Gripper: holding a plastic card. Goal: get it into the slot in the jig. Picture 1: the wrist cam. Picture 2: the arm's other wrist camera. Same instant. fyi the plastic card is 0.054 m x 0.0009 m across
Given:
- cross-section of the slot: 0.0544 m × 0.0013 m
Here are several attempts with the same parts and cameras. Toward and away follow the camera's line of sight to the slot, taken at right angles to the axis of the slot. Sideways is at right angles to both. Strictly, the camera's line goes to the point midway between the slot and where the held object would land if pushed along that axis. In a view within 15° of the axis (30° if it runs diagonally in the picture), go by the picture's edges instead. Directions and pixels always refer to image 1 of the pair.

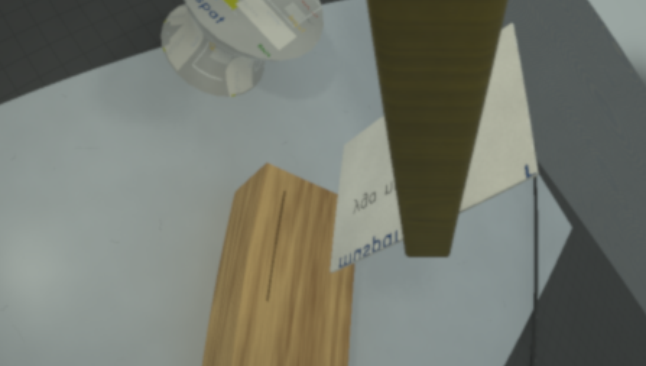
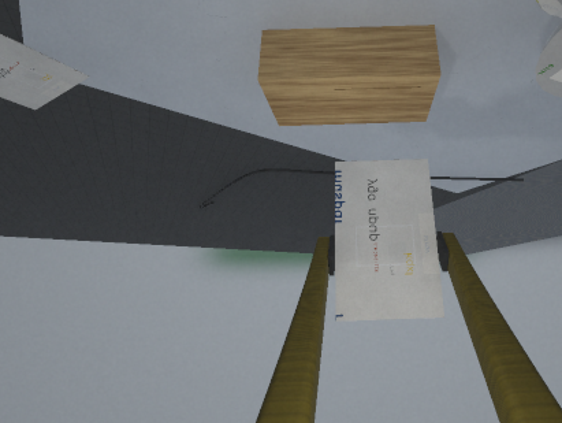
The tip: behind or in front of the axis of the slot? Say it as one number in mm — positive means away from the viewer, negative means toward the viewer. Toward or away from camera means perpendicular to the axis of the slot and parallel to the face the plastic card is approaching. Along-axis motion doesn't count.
0

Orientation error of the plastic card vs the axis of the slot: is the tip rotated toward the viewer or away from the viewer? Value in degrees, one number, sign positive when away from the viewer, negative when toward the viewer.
0

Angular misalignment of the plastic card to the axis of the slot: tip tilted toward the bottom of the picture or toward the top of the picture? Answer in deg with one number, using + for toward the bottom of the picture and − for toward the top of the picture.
0

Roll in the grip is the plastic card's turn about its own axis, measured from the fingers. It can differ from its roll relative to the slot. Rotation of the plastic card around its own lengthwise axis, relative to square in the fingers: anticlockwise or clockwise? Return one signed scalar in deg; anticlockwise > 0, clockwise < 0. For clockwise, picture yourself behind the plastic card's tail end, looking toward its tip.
0

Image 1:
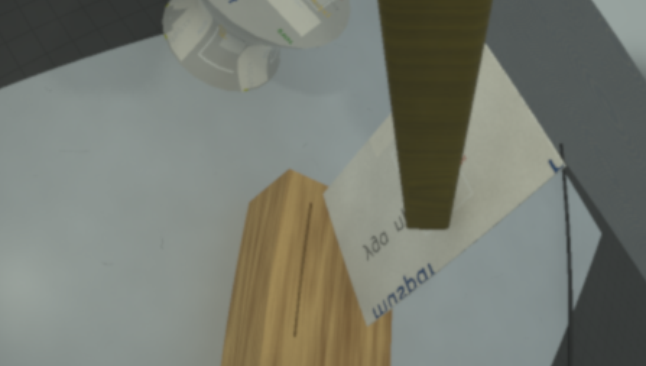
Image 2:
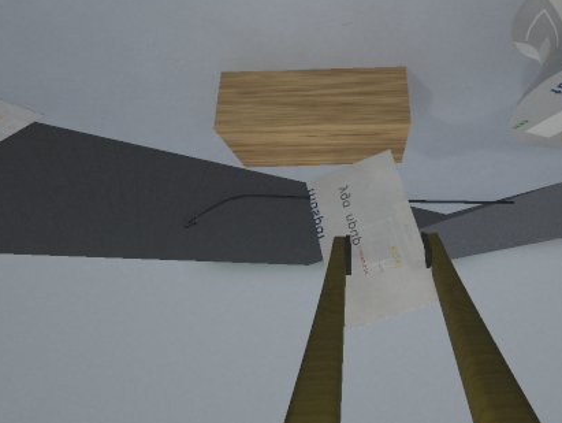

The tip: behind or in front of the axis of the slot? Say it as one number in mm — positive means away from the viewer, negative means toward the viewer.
6

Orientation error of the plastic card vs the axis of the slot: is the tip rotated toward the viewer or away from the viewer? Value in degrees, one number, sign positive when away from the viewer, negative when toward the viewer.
-5

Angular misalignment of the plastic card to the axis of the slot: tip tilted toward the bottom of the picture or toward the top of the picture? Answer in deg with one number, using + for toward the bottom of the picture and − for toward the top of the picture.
13

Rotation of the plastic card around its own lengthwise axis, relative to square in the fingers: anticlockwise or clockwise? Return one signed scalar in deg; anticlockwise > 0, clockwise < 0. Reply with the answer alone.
17
